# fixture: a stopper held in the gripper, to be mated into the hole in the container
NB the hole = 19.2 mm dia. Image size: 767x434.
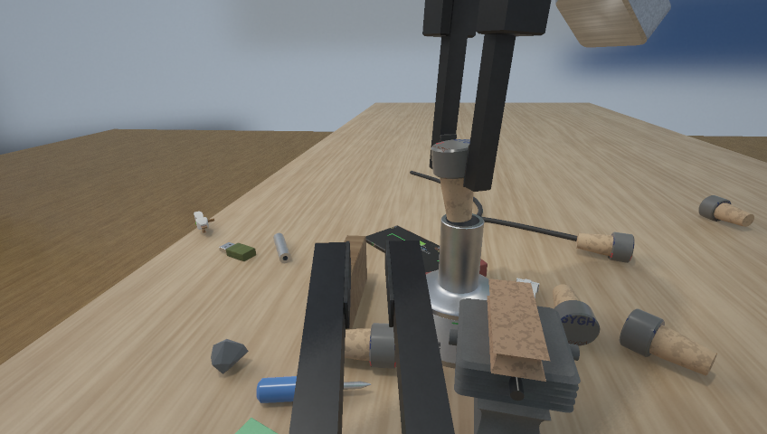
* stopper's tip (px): (459, 217)
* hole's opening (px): (462, 219)
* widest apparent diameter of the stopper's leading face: 25 px
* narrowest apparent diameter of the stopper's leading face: 10 px
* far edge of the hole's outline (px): (462, 213)
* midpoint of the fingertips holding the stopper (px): (457, 178)
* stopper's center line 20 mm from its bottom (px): (457, 184)
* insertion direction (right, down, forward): [0.02, 0.92, 0.38]
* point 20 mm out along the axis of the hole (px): (464, 186)
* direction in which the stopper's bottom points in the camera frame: [0.13, 0.92, 0.37]
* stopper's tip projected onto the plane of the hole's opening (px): (459, 220)
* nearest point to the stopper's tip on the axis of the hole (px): (462, 216)
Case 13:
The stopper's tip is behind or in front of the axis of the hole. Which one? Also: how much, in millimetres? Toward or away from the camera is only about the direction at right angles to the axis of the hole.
1.4 mm in front
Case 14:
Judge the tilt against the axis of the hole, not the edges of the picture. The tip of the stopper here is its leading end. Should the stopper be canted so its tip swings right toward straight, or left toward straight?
Left
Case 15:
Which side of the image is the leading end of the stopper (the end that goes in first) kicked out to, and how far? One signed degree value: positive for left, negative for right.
-6°
